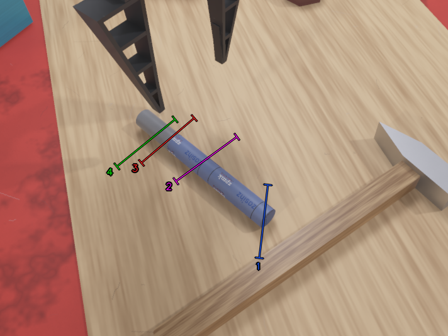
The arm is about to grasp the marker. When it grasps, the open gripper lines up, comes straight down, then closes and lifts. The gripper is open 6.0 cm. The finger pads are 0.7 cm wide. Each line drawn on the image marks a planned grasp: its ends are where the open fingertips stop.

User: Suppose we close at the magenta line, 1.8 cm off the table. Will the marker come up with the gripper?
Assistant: No.
